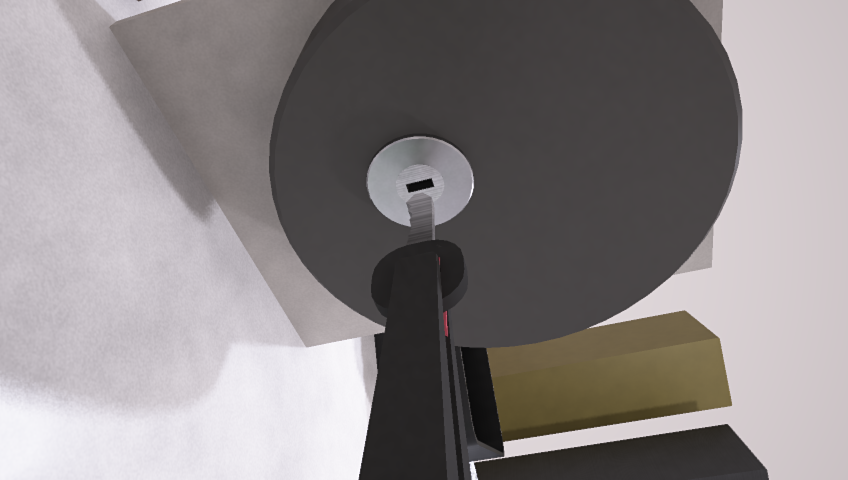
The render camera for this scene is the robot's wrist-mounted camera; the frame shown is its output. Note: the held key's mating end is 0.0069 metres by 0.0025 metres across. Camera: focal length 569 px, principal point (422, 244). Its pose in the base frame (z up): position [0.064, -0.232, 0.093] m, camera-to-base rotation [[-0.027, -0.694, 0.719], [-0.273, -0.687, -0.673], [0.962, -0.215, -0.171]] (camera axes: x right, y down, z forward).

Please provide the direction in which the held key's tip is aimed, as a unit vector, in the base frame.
[0.99, -0.10, 0.00]
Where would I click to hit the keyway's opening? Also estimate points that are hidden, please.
(420, 185)
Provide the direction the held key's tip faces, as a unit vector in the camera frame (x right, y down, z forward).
[0.00, -0.62, 0.78]
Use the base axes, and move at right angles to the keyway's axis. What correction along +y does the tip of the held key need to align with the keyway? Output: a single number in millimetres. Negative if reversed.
0.0
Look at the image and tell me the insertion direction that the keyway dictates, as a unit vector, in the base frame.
[1.00, -0.10, 0.00]
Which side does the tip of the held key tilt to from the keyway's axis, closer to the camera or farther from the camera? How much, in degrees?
0°
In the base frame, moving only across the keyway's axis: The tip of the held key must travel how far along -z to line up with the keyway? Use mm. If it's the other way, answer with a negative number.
0.0
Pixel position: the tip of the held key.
(419, 197)
